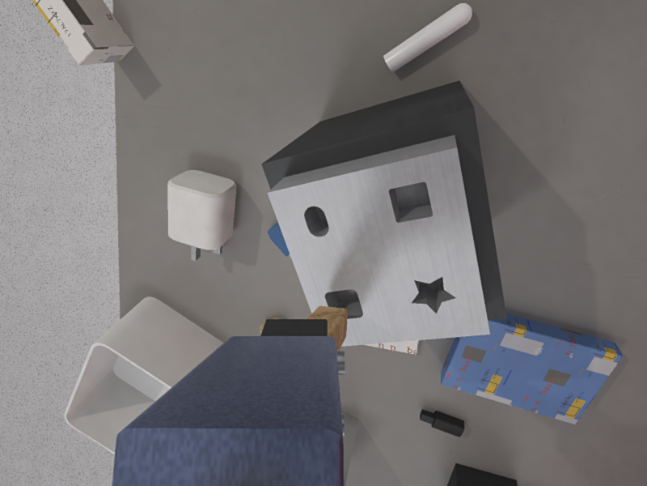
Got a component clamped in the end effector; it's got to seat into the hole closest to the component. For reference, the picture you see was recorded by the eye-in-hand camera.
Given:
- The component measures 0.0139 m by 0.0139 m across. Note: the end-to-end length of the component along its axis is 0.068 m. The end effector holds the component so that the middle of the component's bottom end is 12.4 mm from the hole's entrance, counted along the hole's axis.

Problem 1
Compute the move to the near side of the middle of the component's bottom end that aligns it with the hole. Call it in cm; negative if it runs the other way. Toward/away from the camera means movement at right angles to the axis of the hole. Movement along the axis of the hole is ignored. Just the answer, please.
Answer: 0.2
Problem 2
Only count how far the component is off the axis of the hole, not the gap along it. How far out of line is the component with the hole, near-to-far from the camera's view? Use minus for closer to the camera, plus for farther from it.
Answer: +2 mm
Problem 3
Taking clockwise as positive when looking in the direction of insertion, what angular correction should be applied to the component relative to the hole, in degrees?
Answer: -16°
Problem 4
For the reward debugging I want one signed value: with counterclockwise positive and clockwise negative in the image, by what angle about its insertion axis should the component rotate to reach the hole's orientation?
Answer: 16°
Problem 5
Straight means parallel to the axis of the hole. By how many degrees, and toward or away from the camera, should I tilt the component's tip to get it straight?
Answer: 21 degrees, toward the camera.
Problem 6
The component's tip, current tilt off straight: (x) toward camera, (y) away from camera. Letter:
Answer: y
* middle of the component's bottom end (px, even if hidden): (331, 322)
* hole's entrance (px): (344, 305)
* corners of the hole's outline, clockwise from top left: (323, 292), (355, 288), (364, 317), (332, 320)
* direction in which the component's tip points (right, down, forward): [0.22, -0.09, 0.97]
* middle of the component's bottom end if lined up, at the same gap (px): (338, 321)
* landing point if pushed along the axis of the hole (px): (337, 306)
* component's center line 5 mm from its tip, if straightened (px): (329, 329)
